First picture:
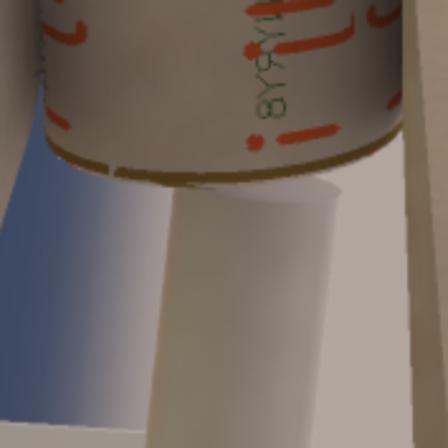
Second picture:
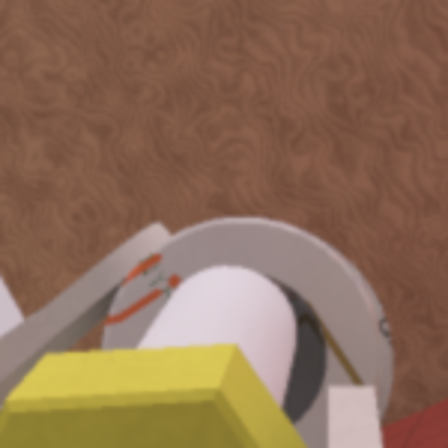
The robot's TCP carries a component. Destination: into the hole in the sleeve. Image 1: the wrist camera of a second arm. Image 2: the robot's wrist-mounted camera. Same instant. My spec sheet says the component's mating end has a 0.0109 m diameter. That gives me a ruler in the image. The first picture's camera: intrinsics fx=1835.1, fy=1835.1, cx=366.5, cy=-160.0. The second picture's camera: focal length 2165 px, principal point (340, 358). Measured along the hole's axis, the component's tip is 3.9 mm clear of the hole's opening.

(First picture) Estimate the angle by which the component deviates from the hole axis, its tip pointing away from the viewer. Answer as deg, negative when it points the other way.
8

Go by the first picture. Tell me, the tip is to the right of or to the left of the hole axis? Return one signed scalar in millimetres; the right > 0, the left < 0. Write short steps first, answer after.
Tip at (258, 183), hole at (226, 128)
Gap along the axis ≈ 3.9 mm
Pushed straight in, it lands at (256, 125)
Its miss has a component of 30.4 px to the right
Scale that way ≈ 15.54 px/mm
Offset = 30.4 / 15.54 = 2.0 mm
Final answer: 2.0

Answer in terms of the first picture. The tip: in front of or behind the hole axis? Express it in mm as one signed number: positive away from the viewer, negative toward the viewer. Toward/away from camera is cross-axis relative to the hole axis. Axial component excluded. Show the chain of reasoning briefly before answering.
Tip at (258, 183), hole at (226, 128)
Gap along the axis ≈ 3.9 mm
Pushed straight in, it lands at (256, 125)
Its miss has a component of 1.4 px away from the viewer
Scale that way ≈ 4.82 px/mm
Offset = 1.4 / 4.82 = 0.3 mm
Final answer: 0.3

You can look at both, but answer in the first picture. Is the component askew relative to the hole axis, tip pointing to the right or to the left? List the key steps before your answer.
Tip at (258, 183)
10 mm back along its center line: (241, 335)
If it were straight, that would be at (263, 328)
The difference has a component of 22.3 px to the left
At about 15.33 px/mm, that's 22.3 / 15.33 = 1.5 mm
Its back end leans asin(1.5 / 10) = 9° that way, so its tip points to the right
Final answer: right
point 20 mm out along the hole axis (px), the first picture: (236, 419)
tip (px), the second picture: (228, 334)
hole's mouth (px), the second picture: (241, 357)
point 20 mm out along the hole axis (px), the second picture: (231, 349)
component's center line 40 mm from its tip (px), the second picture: (184, 436)
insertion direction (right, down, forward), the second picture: [-0.01, 0.03, 1.00]
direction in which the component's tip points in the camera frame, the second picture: [0.02, -0.17, 0.99]
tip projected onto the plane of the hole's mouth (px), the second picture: (230, 335)

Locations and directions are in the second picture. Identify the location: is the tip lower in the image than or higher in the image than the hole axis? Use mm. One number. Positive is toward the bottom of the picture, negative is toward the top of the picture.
-1.7
